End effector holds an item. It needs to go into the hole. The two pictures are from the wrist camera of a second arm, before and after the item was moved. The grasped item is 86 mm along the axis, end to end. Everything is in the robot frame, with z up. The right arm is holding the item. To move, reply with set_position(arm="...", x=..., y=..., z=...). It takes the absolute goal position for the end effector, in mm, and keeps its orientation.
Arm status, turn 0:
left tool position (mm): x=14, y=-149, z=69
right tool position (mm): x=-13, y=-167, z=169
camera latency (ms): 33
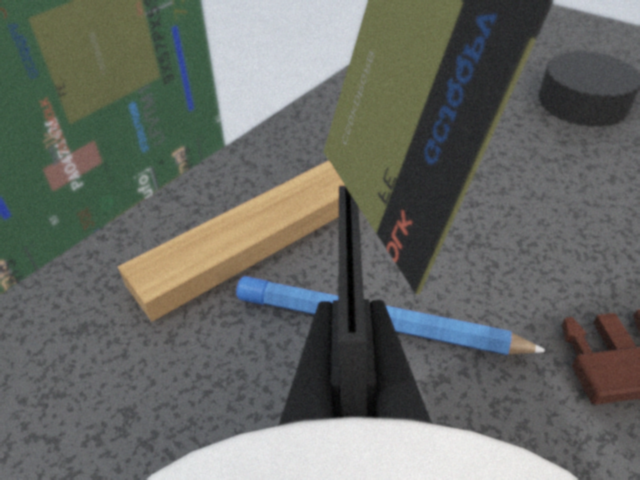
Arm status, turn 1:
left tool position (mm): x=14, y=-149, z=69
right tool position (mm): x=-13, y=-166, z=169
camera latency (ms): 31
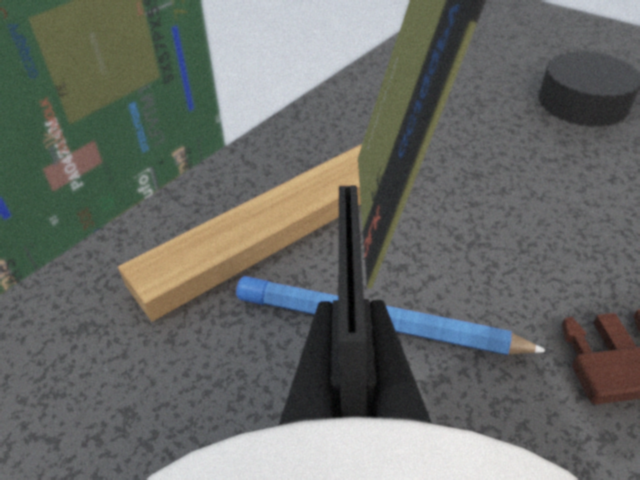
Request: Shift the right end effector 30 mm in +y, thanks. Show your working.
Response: Now at x=-13, y=-166, z=169
Move by x=0, y=30, z=0
x: -13 + 0 = -13
y: -166 + 30 = -136
z: 169 + 0 = 169
Final answer: set_position(arm="right", x=-13, y=-136, z=169)
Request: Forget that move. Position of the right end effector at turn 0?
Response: x=-13, y=-167, z=169
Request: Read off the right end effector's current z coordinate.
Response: 169 mm
